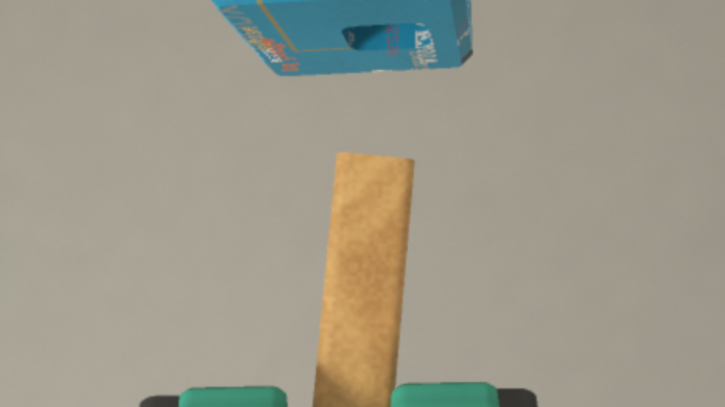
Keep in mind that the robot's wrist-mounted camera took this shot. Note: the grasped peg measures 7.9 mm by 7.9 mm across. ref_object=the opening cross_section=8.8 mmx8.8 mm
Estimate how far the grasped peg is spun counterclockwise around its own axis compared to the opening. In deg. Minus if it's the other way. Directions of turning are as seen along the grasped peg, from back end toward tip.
-9.6
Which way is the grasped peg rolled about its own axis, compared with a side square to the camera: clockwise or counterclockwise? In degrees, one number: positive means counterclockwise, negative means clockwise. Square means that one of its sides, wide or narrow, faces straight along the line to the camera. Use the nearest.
-1.1
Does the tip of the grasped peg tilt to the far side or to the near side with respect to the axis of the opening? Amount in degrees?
near side, 1.0°
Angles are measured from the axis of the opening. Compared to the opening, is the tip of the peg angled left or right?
Right.
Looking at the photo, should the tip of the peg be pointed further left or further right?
It should be pointed further left.
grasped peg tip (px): (375, 161)
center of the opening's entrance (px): (387, 37)
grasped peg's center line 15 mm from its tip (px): (361, 307)
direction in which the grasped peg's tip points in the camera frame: [0.09, -0.99, 0.13]
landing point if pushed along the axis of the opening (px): (372, 38)
